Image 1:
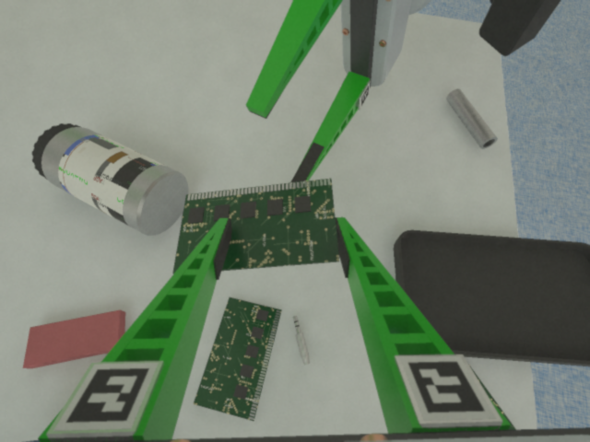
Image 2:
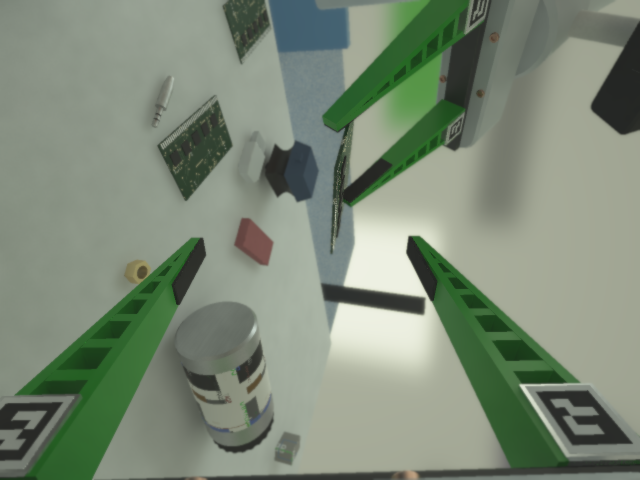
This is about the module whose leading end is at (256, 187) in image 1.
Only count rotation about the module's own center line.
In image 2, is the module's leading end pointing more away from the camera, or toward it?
Toward
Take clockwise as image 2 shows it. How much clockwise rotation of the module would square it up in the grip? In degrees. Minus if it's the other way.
-10
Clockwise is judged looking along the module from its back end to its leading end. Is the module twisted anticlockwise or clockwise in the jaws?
Anticlockwise
